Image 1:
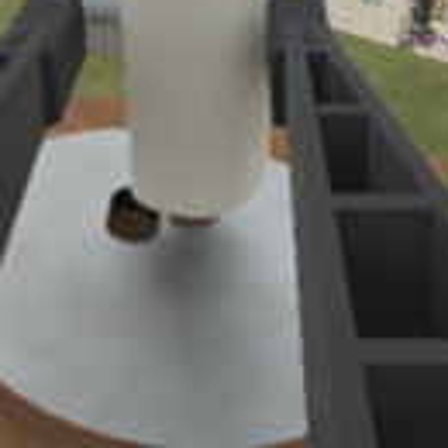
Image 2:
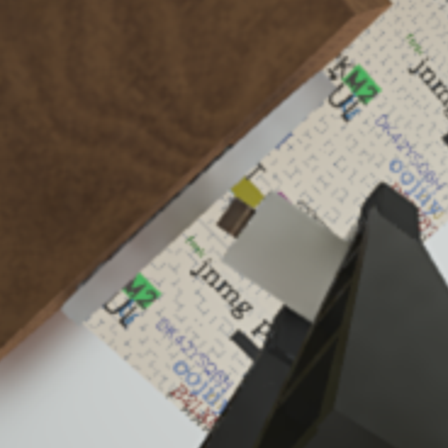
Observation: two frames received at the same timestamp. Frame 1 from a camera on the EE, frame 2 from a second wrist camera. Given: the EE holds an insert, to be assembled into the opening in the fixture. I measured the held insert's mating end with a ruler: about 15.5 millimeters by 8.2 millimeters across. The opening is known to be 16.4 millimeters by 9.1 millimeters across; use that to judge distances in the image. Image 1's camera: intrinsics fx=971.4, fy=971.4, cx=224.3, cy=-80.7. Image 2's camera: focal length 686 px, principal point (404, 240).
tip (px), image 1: (201, 205)
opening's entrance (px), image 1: (134, 213)
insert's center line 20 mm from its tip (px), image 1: (198, 100)
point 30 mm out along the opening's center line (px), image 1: (161, 59)
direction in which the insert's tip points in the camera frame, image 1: [0.02, 0.96, 0.27]
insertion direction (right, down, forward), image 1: [-0.18, 0.93, 0.31]
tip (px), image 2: (225, 210)
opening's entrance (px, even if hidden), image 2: (246, 170)
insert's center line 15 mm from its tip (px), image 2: (277, 245)
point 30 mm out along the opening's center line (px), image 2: (333, 260)
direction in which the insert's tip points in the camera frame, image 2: [-0.79, -0.57, -0.22]
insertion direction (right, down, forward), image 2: [-0.66, -0.72, -0.24]
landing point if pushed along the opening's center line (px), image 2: (214, 199)
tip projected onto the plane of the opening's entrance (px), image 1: (197, 223)
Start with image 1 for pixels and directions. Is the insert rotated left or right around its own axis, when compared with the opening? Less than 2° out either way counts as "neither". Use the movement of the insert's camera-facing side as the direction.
left
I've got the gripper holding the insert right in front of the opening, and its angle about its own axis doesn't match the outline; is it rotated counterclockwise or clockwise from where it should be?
It's rotated 20° clockwise from where it should be.
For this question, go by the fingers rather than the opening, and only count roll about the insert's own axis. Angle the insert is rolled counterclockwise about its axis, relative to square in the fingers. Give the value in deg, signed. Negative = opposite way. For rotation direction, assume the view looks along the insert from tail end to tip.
-20
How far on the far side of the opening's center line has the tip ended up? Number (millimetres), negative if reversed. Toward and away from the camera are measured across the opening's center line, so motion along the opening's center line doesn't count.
0.6
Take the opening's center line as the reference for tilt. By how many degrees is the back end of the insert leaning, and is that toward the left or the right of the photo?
11°, toward the left.
